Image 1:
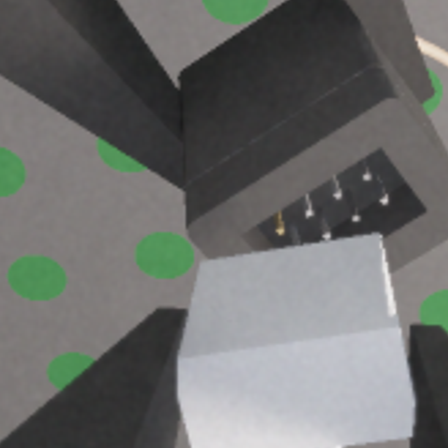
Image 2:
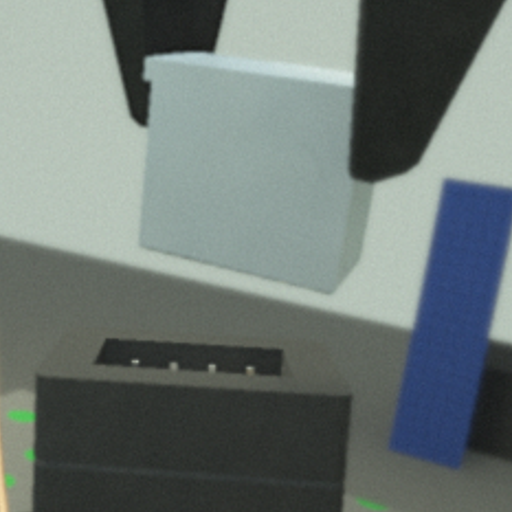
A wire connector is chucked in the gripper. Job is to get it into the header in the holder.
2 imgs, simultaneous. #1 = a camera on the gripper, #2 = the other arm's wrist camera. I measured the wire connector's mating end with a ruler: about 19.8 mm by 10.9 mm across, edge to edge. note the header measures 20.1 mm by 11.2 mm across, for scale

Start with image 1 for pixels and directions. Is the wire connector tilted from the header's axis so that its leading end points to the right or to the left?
right
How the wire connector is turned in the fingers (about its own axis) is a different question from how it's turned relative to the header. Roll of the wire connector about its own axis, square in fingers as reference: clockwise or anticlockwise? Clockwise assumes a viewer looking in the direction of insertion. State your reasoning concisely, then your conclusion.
Across its leading end, its midline runs from (211, 303) to (389, 276)
Square in the fingers, that would run from (209, 284) to (390, 296)
So it's rolled about 14° anticlockwise
=> anticlockwise
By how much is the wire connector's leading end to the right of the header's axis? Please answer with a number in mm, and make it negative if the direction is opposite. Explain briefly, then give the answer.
Leading end at (299, 290), header at (334, 223)
Gap along the axis ≈ 11.5 mm
Pushed straight in, it lands at (286, 228)
Its miss has a component of 48.3 px to the left
Scale that way ≈ 8.29 px/mm
Offset = 48.3 / 8.29 = 5.8 mm
=> -5.8
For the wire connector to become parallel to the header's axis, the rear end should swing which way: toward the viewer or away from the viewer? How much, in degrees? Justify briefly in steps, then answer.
Leading end at (299, 290)
10 mm back along its center line: (297, 343)
If it were straight, that would be at (313, 354)
The difference has a component of 13.0 px toward the viewer
At about 7.87 px/mm, that's 13.0 / 7.87 = 1.7 mm
Its rear end leans asin(1.7 / 10) = 10° that way, so its leading end points away from the viewer
=> 10° away
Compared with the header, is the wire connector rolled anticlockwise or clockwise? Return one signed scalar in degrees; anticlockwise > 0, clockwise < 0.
-22
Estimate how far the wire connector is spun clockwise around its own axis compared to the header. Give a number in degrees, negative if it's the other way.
+22
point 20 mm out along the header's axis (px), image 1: (368, 337)
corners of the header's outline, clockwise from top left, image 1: (240, 235), (380, 147), (428, 211), (291, 295)
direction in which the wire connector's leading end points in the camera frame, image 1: [0.08, -0.25, 0.97]
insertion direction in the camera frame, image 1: [-0.08, -0.37, 0.92]
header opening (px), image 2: (193, 356)
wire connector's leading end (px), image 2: (249, 255)
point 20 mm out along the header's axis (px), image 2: (203, 168)
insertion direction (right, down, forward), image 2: [-0.04, 0.99, 0.14]
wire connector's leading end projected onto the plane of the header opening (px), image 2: (242, 367)
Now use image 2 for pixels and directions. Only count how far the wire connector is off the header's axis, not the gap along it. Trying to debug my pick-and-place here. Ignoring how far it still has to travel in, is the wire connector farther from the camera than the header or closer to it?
Closer
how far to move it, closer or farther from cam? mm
farther, 2.8 mm
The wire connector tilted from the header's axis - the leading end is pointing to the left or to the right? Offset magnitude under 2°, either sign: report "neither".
left
